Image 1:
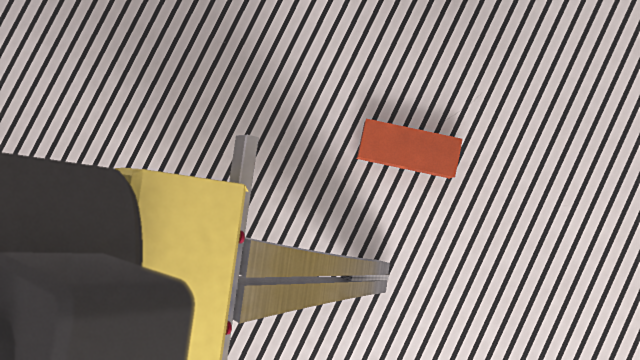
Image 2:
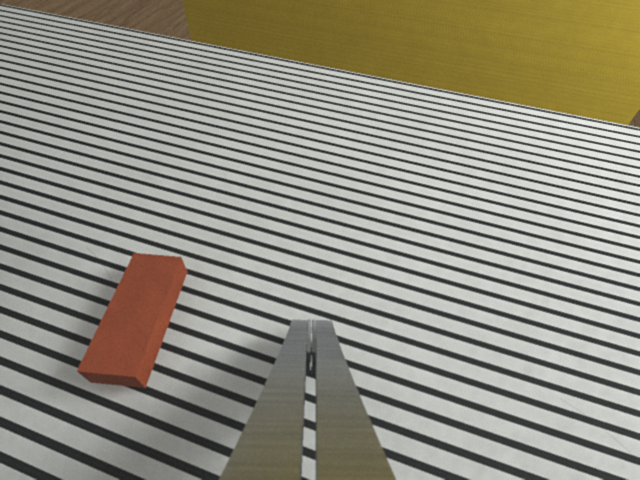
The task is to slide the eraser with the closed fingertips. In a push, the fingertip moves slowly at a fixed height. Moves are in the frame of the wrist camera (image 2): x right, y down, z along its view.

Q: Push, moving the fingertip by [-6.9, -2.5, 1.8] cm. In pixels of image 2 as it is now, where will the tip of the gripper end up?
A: [154, 261]

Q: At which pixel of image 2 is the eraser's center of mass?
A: [139, 315]

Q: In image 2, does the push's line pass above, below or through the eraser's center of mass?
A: Above it

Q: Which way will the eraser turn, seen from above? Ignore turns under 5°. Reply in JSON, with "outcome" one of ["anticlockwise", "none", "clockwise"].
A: {"outcome": "anticlockwise"}

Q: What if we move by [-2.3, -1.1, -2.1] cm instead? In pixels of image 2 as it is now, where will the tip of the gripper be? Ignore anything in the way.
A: [241, 310]
